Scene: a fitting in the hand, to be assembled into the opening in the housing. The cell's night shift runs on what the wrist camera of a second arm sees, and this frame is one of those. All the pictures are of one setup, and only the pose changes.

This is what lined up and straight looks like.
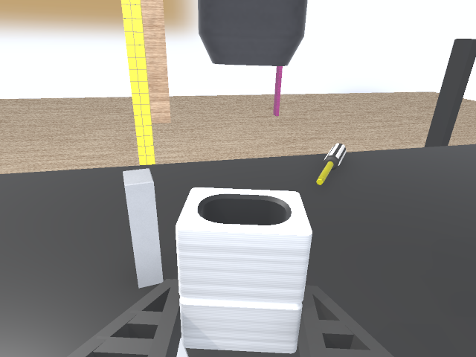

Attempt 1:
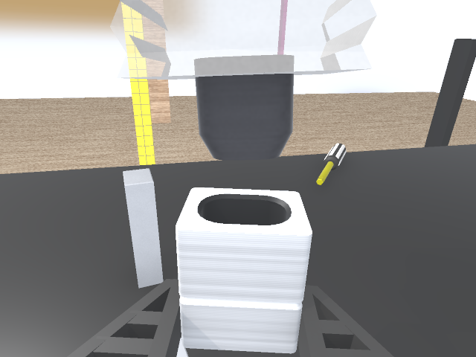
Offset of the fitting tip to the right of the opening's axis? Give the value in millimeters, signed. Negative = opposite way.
0.0
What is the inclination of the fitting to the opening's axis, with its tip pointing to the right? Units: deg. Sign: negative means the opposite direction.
4
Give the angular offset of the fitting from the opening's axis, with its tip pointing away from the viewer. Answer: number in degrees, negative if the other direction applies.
-5
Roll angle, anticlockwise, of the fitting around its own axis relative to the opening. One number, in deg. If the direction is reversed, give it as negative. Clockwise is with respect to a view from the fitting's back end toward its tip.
0
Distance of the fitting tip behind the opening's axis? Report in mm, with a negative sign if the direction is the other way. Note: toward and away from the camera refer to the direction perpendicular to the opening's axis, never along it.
0.0

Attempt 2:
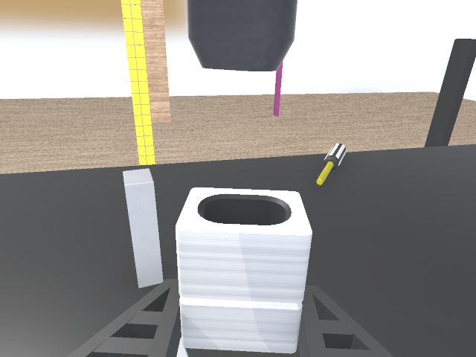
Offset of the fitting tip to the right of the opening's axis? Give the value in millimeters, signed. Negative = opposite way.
-1.9
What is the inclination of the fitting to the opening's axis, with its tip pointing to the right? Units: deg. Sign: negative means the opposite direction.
0
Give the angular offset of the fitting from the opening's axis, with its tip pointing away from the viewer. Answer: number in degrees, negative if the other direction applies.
0
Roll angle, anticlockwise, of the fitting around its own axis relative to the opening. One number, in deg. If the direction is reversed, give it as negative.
-28
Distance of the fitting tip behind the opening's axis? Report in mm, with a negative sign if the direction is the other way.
-1.7

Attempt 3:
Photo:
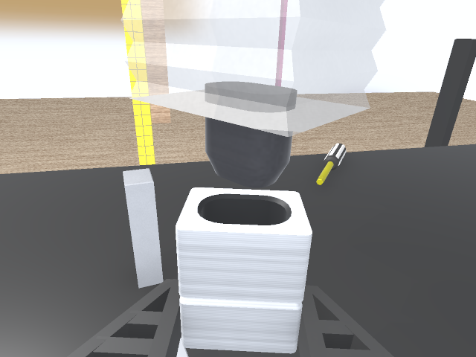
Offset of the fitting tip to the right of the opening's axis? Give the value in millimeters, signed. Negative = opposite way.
0.0
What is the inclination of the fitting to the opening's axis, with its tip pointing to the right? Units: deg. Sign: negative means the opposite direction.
0
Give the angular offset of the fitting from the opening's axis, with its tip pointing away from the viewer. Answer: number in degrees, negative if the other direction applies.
1
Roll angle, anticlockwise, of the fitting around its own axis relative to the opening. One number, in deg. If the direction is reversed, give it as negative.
-39
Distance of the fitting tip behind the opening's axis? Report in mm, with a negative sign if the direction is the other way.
1.8

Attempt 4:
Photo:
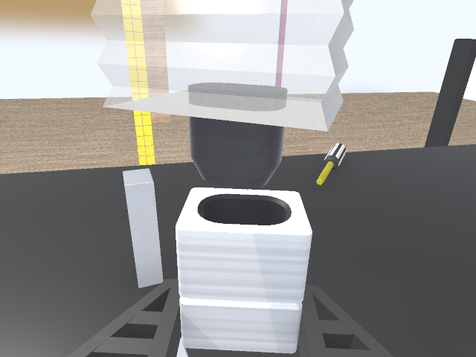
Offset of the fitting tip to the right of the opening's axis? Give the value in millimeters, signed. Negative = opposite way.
-2.2
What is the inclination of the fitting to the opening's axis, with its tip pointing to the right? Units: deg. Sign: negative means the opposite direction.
0
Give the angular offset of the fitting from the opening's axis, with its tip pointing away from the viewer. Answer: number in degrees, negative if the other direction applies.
0
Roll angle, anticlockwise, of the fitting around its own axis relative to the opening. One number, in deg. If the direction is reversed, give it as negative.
-19
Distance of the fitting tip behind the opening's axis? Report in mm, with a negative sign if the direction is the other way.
-0.4

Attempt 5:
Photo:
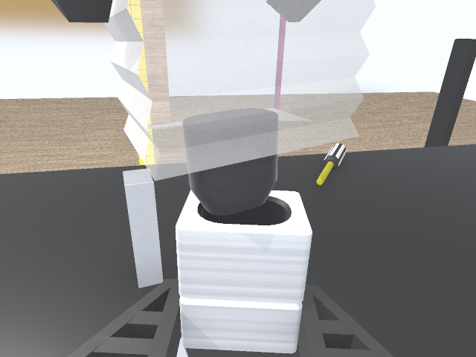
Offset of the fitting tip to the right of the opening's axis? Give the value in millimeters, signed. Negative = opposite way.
-2.0
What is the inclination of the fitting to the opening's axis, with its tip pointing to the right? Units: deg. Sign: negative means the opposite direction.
4
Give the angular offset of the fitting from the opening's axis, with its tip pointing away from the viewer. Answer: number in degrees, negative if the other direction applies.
2
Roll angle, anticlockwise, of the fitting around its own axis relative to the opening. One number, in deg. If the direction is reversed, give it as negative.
28
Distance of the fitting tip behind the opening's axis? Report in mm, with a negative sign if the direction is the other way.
0.1

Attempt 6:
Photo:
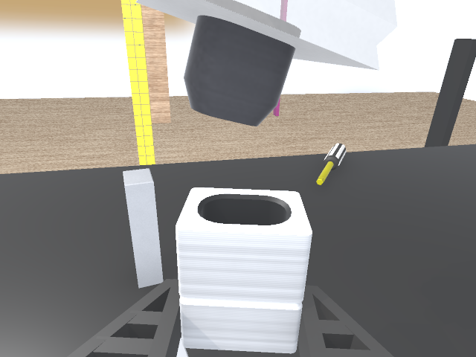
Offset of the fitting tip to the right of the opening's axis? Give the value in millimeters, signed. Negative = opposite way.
-4.4
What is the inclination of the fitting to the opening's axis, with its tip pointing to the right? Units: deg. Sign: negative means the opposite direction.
-15
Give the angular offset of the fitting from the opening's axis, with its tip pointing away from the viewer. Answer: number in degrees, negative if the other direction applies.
-4
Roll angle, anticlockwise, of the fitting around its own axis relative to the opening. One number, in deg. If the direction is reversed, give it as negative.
23
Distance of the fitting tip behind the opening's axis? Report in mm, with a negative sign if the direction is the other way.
0.3

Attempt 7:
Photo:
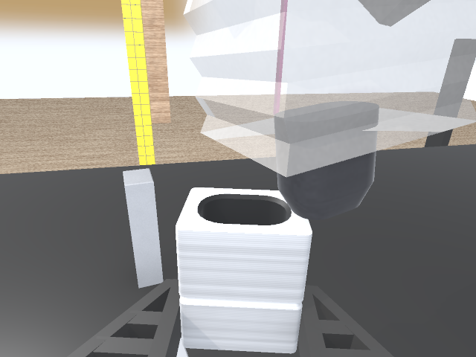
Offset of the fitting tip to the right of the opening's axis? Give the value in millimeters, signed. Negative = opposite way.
16.2
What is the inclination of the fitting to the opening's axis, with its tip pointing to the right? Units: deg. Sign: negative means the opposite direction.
7
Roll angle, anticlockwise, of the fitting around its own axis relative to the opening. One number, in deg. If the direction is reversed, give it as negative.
28
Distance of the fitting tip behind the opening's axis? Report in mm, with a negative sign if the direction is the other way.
-3.3
